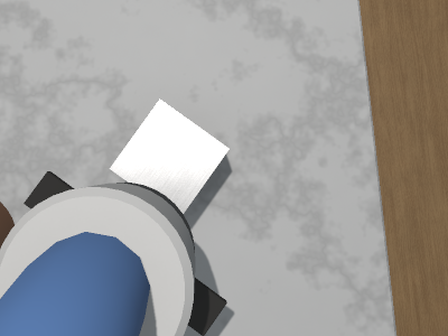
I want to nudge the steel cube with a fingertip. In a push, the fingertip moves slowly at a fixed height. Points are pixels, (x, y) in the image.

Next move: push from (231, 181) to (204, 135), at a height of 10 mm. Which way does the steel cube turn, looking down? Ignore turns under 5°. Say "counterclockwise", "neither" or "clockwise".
counterclockwise
